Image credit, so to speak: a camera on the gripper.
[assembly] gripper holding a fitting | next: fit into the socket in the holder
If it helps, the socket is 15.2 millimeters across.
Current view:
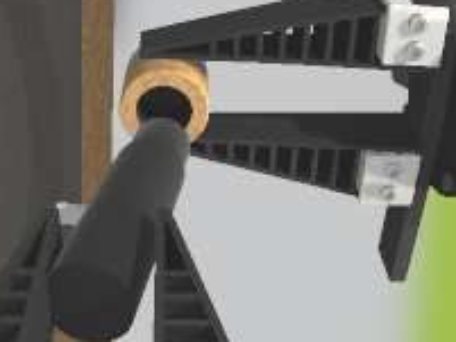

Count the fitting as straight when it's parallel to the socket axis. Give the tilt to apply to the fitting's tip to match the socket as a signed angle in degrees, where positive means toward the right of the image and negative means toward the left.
-9°

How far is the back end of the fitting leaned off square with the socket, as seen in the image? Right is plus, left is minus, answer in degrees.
-9°

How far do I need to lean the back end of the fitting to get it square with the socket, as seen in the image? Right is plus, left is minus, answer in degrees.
9°

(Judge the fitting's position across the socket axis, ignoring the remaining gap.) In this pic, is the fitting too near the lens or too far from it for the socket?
Too far

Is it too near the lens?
No

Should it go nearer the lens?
Yes

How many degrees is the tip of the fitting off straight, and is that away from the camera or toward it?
6°, away from the camera

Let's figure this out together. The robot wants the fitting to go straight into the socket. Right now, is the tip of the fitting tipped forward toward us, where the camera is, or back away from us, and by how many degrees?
Back away from us, 6 degrees.
